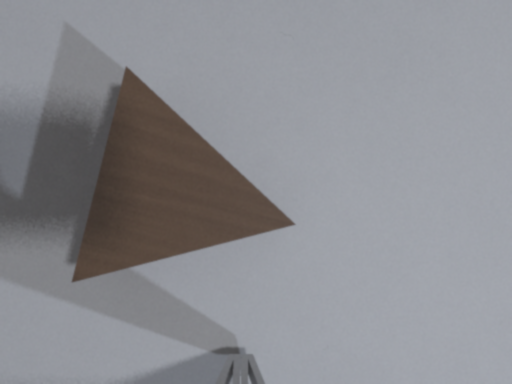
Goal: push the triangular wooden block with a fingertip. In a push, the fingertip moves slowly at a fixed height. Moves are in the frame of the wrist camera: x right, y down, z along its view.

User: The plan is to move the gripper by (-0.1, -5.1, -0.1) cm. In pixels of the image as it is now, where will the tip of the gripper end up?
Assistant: (236, 196)

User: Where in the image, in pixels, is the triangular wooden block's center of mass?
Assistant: (173, 190)

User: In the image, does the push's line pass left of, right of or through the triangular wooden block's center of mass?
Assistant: Right of it

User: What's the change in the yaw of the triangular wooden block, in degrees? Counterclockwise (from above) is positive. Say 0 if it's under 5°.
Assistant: 23
